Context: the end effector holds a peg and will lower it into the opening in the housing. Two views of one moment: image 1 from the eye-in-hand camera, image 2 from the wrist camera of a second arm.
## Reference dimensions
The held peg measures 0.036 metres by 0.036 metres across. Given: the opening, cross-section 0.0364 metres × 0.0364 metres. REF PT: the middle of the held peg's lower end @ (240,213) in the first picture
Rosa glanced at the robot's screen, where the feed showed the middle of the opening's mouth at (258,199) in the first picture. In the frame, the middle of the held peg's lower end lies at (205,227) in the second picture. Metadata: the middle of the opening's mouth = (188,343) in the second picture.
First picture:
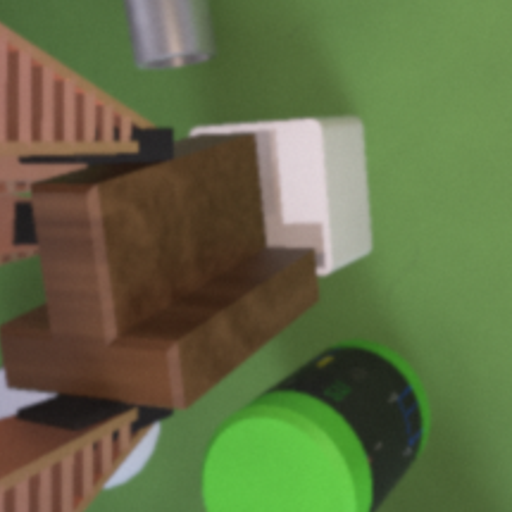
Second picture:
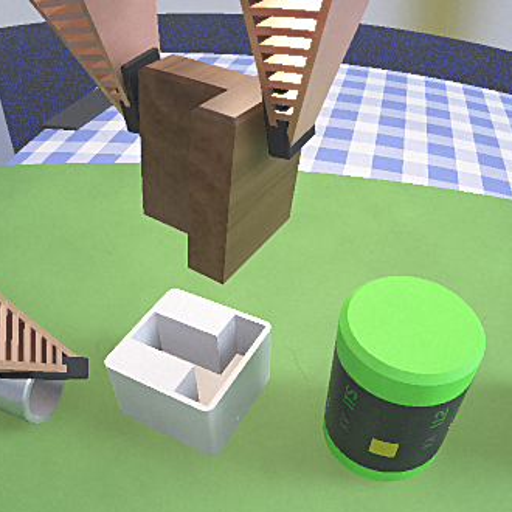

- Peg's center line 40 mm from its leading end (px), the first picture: (109,278)
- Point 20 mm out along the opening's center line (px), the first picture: (213,211)
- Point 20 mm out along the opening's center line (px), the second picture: (181,296)
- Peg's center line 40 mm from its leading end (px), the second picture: (212,104)
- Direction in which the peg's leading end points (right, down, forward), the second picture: [-0.11, 0.59, 0.80]
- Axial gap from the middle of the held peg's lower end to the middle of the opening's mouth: 33.5 mm
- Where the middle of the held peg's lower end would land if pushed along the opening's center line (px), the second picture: (212,310)
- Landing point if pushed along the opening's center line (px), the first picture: (313,193)
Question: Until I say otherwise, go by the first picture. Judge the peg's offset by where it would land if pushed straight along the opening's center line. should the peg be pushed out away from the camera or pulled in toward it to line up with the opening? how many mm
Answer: pushed out away from the camera, 16.3 mm
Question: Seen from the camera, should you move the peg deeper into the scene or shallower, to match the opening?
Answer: Deeper
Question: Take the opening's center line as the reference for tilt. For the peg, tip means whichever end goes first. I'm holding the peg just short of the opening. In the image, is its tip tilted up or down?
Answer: Up
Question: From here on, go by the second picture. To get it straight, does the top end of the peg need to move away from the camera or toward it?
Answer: Away
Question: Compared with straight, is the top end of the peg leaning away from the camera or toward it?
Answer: Toward
